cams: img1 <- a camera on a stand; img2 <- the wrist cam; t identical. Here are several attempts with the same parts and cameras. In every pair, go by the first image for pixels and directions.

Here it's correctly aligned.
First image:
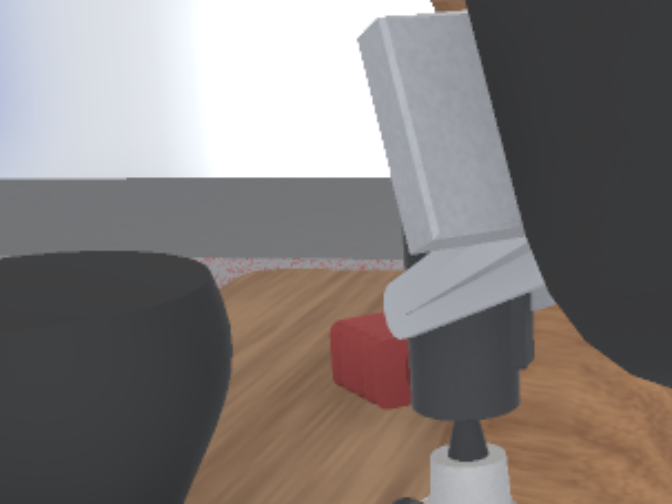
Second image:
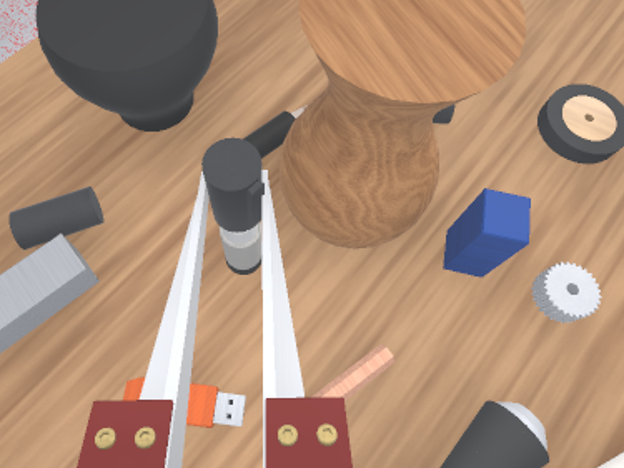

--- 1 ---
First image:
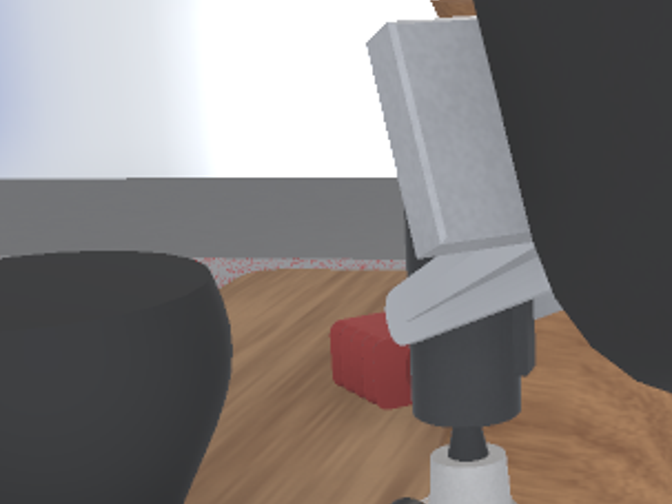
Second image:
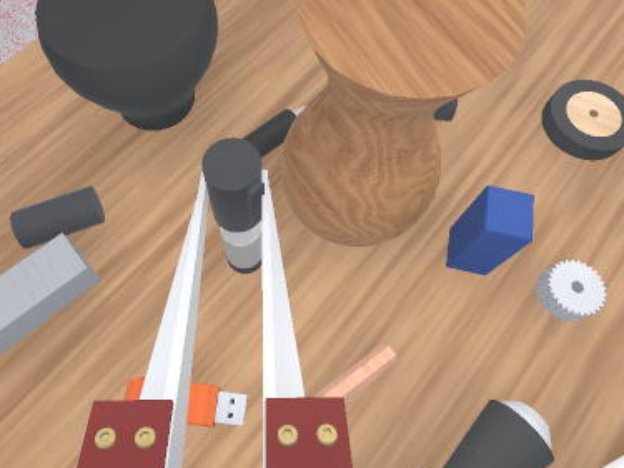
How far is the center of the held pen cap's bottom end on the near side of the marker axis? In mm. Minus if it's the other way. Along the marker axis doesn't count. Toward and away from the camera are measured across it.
+0.2
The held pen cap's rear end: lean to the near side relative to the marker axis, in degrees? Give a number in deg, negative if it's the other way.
0

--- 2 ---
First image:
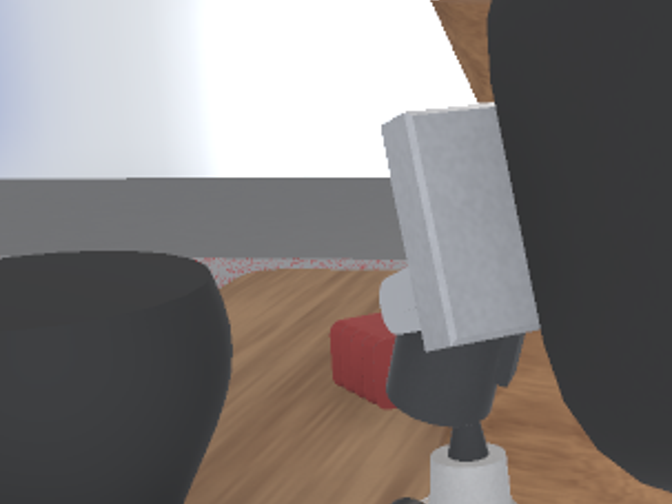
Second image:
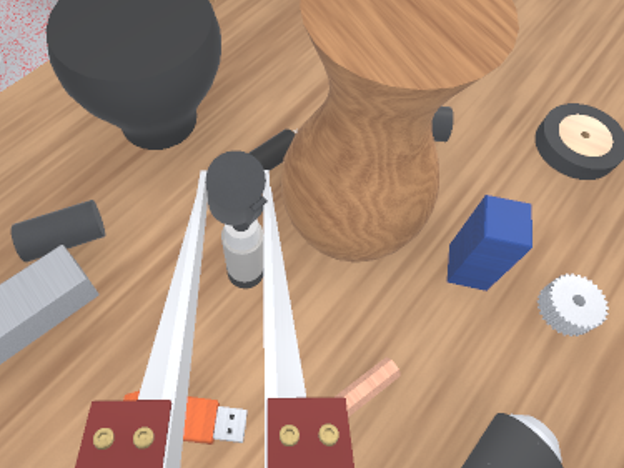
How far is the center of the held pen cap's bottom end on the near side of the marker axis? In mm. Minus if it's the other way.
-2.7
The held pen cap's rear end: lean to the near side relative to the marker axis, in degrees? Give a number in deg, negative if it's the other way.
+14

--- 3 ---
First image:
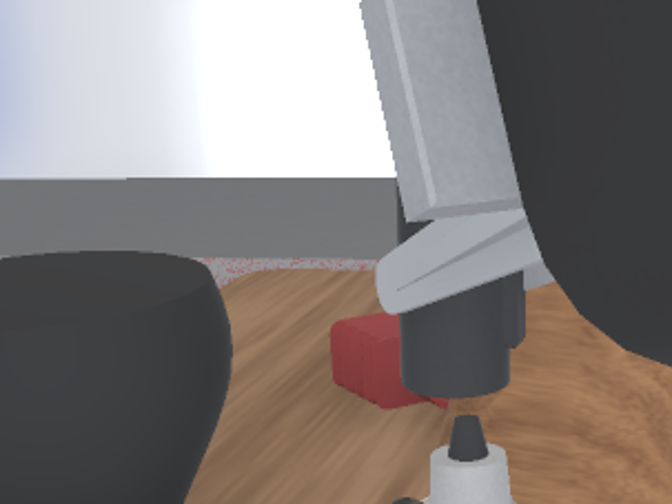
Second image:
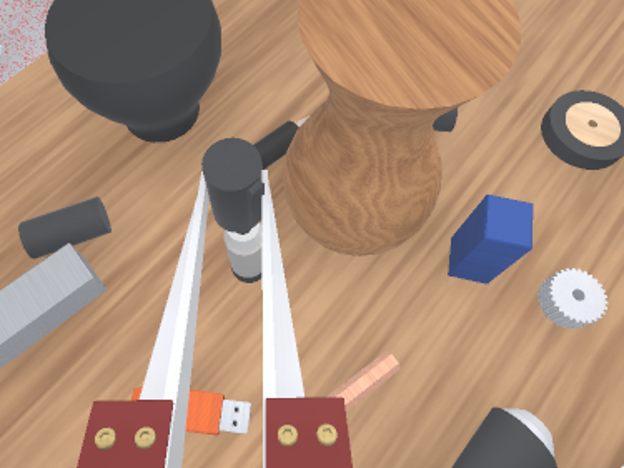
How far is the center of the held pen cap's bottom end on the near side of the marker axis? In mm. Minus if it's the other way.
-0.7
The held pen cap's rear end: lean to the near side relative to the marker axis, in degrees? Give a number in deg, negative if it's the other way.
+1

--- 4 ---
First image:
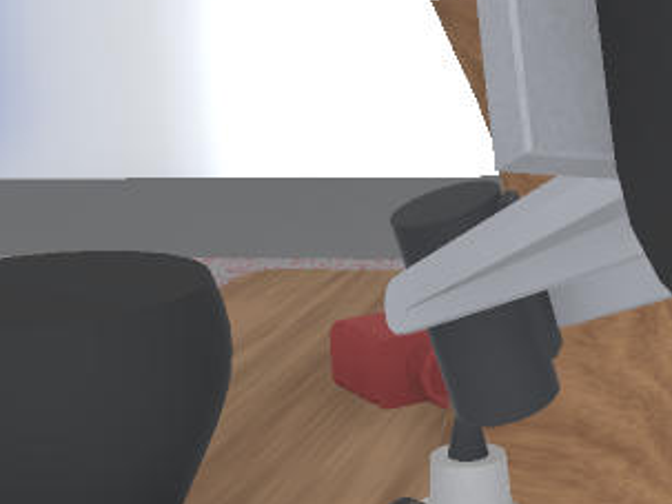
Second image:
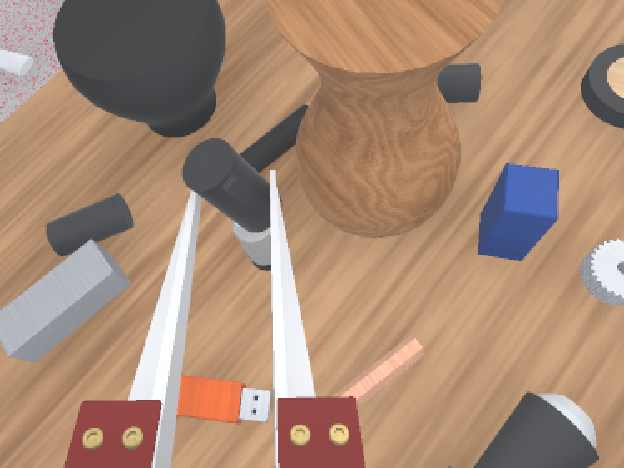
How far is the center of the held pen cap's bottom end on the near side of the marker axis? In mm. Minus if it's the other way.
-0.7
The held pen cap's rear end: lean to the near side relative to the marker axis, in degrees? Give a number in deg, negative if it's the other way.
+7
